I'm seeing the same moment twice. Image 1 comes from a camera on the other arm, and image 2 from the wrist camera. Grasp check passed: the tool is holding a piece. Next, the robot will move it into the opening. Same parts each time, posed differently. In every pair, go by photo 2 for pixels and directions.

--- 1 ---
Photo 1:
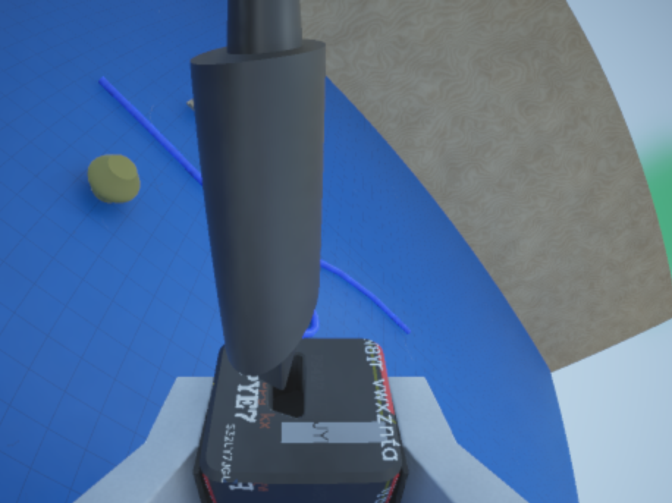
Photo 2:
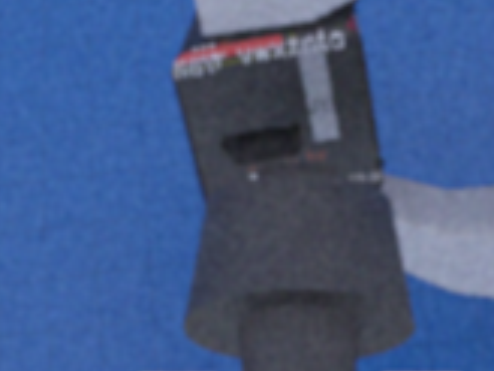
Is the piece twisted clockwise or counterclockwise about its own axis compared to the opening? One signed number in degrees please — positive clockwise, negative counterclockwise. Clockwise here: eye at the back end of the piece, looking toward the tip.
10

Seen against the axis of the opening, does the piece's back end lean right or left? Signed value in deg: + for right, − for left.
0

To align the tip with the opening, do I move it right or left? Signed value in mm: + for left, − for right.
6.5
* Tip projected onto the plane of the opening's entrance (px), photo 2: x=299, y=144

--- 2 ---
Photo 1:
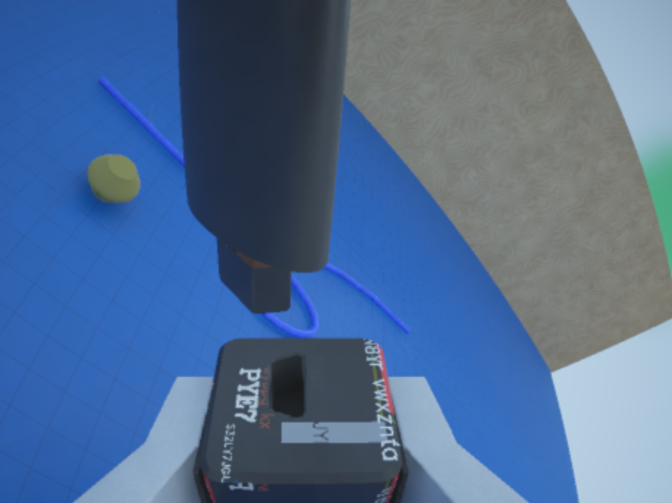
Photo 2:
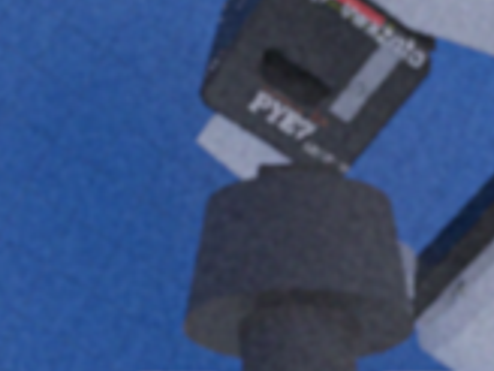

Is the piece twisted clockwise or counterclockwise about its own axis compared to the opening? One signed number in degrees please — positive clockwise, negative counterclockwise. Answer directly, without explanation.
-35

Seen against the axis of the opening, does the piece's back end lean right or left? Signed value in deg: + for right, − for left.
0

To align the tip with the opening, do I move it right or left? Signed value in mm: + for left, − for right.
1.7
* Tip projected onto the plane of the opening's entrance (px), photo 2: x=299, y=113

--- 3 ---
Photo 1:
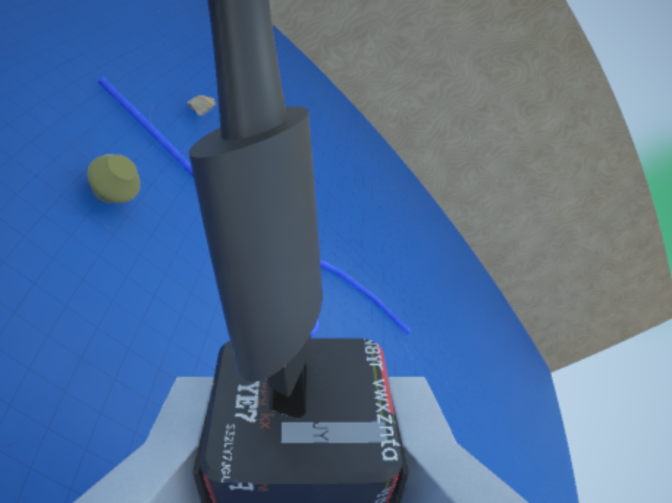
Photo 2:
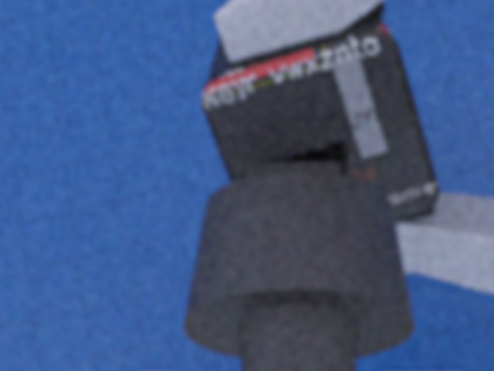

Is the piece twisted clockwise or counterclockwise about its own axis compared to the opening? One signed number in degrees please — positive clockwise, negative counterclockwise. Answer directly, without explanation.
18

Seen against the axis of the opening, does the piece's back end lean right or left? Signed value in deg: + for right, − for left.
-2

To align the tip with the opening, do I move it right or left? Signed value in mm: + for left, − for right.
-1.9
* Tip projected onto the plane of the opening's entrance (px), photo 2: x=298, y=171
